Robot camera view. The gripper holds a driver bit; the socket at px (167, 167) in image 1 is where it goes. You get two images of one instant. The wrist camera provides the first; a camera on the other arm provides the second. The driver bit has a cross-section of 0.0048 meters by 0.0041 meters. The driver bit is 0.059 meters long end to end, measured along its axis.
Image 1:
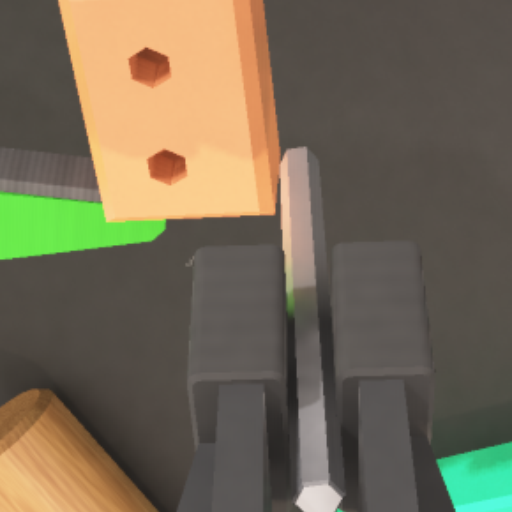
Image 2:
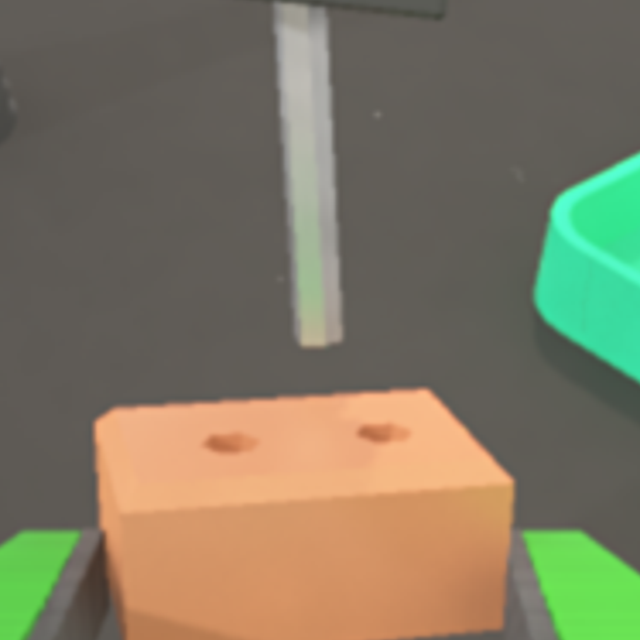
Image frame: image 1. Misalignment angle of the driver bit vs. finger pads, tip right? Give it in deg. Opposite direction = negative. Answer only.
-1.0

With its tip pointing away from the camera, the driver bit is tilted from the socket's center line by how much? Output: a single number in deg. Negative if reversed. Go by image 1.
3.9

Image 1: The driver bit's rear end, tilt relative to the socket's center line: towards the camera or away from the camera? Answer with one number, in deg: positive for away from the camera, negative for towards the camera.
-3.9

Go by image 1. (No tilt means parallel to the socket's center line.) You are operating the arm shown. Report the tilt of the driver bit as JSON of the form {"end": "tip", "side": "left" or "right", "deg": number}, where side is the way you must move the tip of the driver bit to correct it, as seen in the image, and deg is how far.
{"end": "tip", "side": "right", "deg": 3.4}

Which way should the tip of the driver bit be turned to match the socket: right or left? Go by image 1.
Right

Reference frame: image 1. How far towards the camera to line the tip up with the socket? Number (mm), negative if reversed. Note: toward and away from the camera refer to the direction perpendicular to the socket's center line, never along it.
-6.1

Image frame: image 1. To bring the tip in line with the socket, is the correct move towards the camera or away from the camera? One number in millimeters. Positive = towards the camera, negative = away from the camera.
-6.1
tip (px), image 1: x=299, y=161
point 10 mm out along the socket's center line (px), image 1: x=157, y=213
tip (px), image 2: x=318, y=343
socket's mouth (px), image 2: x=383, y=433
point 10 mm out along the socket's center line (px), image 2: x=387, y=325
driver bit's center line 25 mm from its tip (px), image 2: x=304, y=78
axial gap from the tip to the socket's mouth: 3.5 mm
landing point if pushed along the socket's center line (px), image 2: x=318, y=376
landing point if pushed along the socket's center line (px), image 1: x=300, y=146
